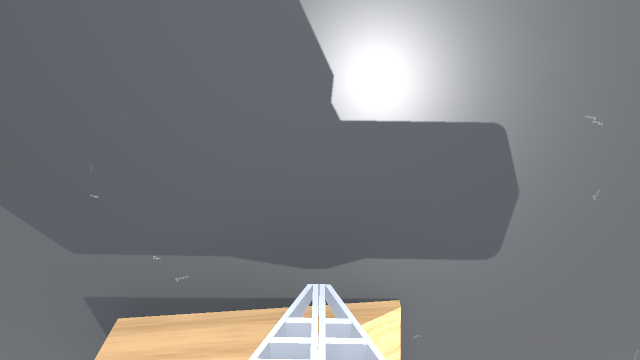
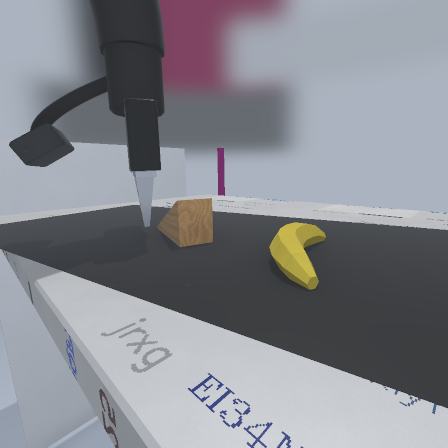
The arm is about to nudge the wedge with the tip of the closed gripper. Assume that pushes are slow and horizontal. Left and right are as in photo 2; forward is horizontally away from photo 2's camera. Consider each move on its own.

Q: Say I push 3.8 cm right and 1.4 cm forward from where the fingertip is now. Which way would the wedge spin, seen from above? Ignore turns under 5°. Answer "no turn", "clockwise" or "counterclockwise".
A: clockwise

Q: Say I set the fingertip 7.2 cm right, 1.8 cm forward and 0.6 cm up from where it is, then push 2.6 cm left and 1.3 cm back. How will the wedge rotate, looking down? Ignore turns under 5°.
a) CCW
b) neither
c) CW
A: a

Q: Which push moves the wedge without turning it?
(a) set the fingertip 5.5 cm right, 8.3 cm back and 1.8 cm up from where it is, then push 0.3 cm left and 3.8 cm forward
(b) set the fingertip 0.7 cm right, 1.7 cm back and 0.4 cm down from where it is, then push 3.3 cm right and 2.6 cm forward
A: (a)

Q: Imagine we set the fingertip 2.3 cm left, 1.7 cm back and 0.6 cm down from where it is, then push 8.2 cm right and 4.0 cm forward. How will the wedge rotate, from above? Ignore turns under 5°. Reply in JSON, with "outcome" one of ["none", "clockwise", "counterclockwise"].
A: {"outcome": "clockwise"}

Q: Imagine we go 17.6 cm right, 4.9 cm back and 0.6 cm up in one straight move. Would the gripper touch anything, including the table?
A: Yes
